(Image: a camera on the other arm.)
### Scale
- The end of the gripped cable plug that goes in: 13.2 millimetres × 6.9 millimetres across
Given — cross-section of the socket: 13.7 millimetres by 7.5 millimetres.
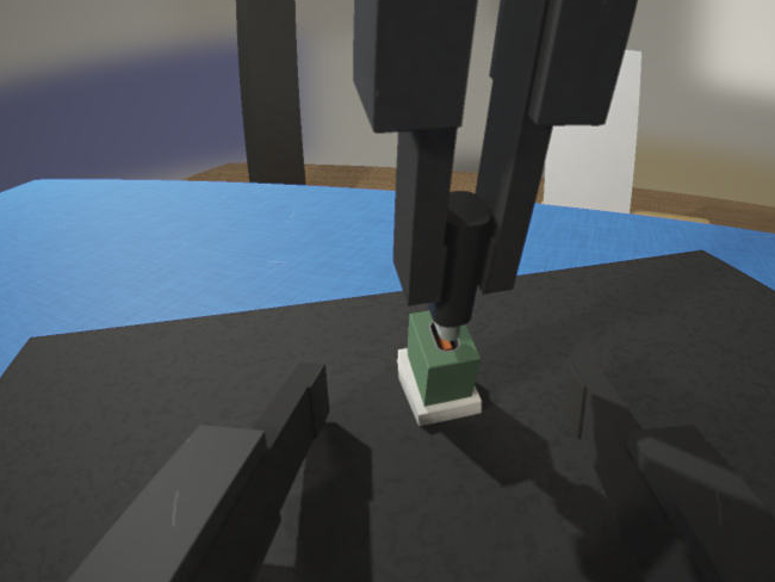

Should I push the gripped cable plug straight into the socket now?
Yes. It's lined up and straight, so push it straight in.
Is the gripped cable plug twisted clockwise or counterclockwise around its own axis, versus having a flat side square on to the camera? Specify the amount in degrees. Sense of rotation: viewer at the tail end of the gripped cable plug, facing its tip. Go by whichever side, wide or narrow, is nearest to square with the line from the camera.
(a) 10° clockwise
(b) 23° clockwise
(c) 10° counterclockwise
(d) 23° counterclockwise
d
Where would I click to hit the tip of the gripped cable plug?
(445, 326)
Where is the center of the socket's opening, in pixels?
(444, 335)
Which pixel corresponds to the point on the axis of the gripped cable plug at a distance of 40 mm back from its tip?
(459, 231)
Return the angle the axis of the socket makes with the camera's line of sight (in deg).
40°
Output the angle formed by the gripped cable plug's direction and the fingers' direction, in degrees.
0°
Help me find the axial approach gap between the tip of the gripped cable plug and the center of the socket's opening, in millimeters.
4.6 mm
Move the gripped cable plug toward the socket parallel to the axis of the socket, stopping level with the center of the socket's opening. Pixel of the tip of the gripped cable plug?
(444, 334)
